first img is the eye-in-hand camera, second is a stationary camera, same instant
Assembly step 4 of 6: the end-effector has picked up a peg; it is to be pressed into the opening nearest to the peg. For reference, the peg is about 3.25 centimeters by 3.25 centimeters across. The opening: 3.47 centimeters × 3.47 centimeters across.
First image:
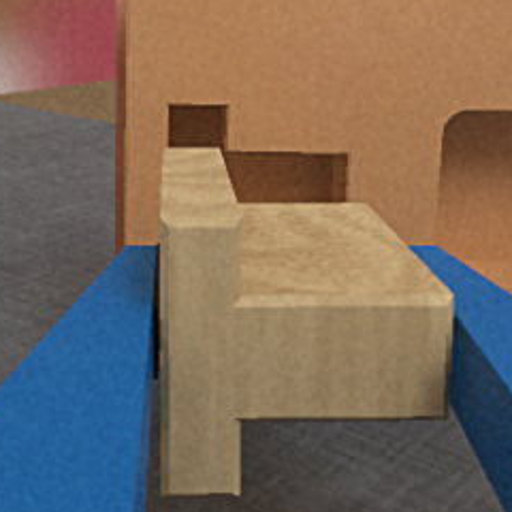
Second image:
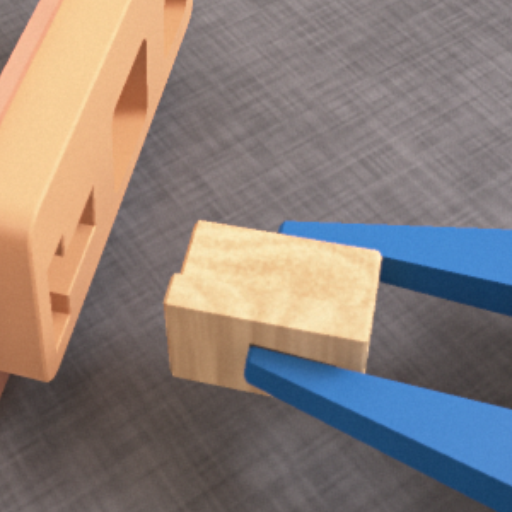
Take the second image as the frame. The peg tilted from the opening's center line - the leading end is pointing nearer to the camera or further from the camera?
further
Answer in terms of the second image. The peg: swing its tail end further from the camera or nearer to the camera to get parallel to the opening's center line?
further
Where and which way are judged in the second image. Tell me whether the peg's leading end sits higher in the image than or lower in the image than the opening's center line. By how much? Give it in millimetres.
1 mm lower
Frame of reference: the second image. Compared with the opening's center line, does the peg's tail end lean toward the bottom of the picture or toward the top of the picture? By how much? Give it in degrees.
2 degrees up
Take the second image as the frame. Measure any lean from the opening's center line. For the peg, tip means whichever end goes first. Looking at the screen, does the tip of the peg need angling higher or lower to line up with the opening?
Higher
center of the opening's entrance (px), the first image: (256, 196)
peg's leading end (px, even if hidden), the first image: (264, 246)
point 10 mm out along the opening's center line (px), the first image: (260, 210)
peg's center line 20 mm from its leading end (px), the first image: (278, 283)
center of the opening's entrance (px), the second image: (74, 257)
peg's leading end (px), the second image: (181, 286)
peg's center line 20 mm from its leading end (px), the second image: (258, 300)
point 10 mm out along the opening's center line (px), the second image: (110, 265)
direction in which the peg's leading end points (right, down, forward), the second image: [-0.97, -0.13, 0.22]
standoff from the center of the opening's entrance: 29 mm
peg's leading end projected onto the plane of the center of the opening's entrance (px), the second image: (72, 262)
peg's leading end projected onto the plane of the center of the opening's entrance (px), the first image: (250, 198)
